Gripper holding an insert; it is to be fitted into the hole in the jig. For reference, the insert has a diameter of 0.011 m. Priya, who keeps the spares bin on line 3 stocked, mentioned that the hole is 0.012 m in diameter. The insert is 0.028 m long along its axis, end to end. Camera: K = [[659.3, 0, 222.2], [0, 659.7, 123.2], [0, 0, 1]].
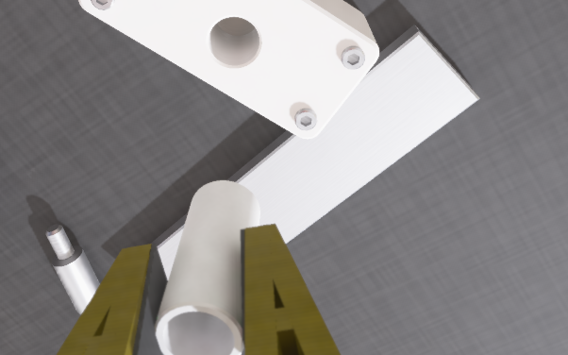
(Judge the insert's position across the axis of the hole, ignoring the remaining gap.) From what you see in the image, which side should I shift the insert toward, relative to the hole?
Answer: The left

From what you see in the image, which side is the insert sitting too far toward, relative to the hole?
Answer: The right

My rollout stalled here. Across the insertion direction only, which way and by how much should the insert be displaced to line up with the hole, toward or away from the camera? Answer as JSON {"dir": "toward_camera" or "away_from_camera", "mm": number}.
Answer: {"dir": "toward_camera", "mm": 7}

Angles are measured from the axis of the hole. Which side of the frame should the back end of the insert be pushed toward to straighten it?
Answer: Right

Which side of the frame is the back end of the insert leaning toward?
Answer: Left

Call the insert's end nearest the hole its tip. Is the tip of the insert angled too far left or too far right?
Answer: Too far right
